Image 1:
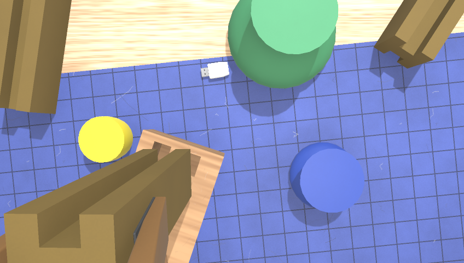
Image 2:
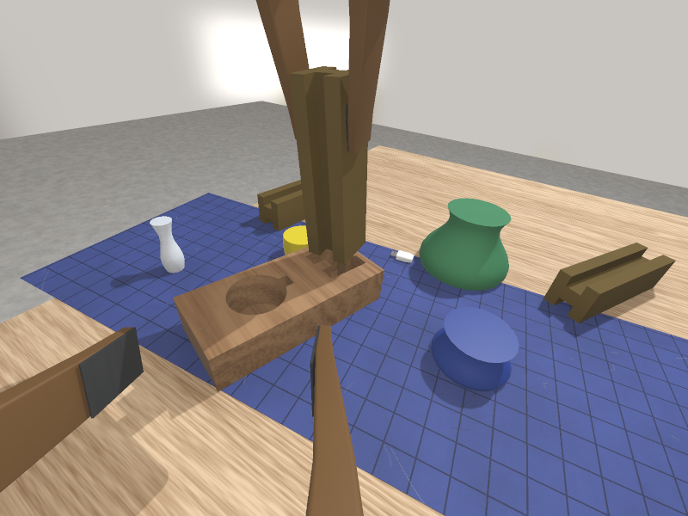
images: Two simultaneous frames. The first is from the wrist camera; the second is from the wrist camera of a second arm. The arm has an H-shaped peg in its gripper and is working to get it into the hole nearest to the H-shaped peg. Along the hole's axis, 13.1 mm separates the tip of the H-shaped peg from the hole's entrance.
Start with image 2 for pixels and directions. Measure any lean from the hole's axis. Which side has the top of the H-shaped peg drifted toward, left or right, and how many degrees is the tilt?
Left, 5°

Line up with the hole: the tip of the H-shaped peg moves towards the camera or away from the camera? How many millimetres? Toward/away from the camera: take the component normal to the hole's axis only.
towards, 1 mm

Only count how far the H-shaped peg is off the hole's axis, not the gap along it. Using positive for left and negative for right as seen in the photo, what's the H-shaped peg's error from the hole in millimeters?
-1 mm

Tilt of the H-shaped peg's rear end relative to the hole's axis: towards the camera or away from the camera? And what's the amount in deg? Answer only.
towards, 2°

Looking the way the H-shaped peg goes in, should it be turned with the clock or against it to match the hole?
With it

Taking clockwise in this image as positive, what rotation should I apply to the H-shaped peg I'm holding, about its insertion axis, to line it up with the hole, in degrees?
+19°
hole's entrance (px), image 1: (170, 172)
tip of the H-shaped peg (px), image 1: (167, 172)
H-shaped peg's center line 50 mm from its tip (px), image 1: (146, 191)
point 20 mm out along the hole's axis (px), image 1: (164, 176)
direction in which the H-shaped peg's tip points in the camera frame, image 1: [0.05, -0.09, 0.99]
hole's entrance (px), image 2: (335, 259)
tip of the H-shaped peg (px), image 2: (337, 247)
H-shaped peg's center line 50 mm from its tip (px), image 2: (335, 197)
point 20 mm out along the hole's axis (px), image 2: (336, 241)
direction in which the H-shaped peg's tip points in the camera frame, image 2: [0.02, 0.79, 0.61]
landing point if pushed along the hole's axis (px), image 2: (336, 258)
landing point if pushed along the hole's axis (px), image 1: (170, 170)

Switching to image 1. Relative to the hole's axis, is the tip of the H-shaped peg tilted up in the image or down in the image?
up

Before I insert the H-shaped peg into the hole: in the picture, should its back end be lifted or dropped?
Lifted

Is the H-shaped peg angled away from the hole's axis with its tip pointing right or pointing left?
right
